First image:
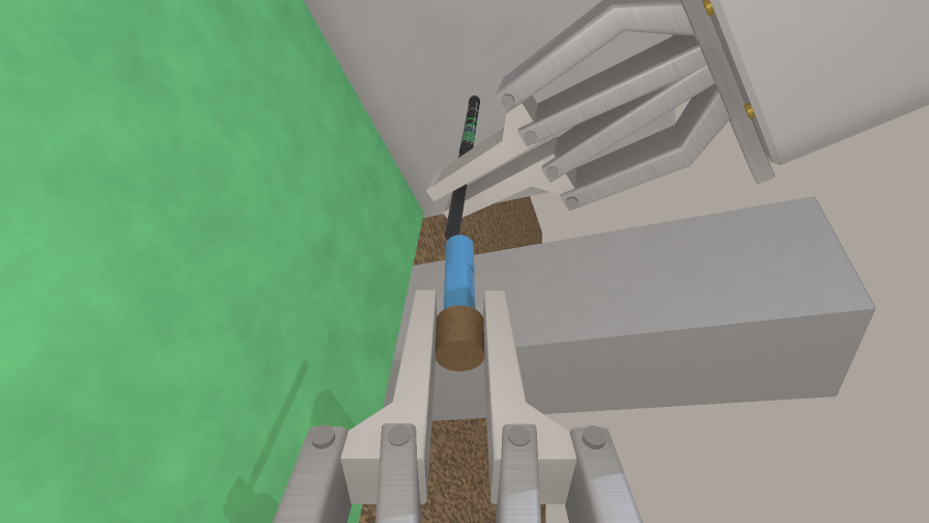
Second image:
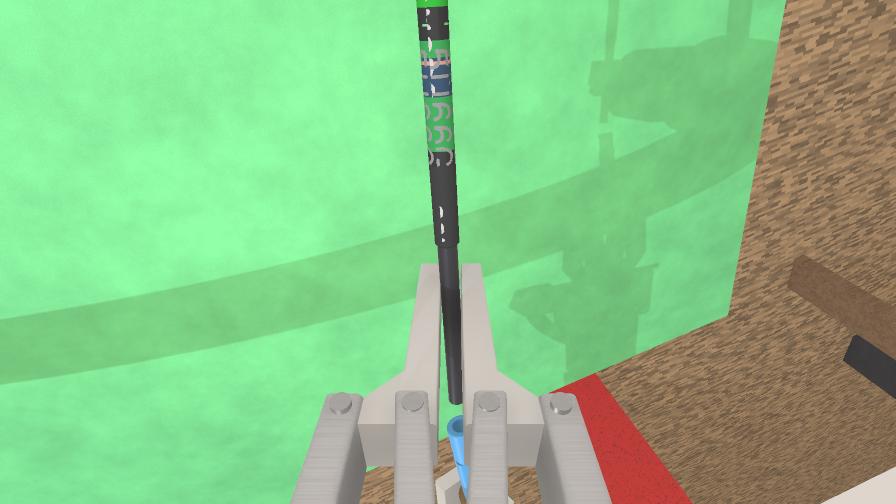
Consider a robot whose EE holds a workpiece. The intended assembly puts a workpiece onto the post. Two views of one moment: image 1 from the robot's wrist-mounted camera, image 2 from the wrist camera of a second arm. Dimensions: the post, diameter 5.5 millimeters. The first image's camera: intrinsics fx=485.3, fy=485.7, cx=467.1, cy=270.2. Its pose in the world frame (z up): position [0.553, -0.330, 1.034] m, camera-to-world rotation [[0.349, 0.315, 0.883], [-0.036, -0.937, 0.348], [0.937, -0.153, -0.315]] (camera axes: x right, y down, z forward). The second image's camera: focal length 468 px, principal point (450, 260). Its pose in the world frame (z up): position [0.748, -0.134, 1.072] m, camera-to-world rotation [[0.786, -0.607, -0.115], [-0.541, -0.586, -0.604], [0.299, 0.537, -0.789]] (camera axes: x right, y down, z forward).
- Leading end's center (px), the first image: (459, 245)
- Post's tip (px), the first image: (452, 235)
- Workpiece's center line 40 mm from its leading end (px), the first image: (459, 333)
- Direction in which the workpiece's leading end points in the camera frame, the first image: [-0.01, -0.68, 0.74]
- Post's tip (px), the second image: (457, 398)
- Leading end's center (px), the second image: (460, 425)
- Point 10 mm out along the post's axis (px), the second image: (458, 420)
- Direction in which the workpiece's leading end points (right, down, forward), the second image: [-0.18, -0.86, -0.47]
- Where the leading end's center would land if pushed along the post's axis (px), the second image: (459, 406)
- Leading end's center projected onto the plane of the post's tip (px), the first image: (461, 232)
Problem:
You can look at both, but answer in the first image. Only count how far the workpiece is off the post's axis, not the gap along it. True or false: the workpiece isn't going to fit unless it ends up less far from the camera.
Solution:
False
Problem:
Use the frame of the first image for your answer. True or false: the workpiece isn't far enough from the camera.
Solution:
True
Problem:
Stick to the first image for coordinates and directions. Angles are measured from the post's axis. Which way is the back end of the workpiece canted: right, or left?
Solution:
It's canted right.
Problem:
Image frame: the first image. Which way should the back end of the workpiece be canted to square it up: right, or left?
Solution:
It should be canted left.
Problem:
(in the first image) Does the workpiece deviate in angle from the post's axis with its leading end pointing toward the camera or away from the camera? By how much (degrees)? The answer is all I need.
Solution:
Toward, 5°
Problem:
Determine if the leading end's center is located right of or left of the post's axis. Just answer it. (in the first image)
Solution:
Right
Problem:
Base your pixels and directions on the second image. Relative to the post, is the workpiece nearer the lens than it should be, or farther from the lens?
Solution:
Nearer
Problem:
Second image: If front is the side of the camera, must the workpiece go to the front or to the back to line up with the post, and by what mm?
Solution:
To the back, 4 mm.
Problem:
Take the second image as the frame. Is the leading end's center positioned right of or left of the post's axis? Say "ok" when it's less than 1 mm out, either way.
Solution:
ok
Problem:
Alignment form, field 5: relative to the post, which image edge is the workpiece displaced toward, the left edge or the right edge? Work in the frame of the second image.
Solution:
Right edge
